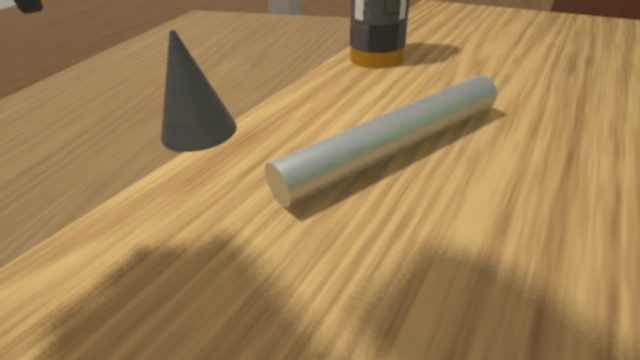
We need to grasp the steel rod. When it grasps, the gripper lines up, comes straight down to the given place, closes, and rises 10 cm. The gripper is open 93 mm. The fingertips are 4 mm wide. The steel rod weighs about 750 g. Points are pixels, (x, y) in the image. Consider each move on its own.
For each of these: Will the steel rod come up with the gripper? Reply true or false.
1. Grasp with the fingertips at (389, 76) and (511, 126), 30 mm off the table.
false
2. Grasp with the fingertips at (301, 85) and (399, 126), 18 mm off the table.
false
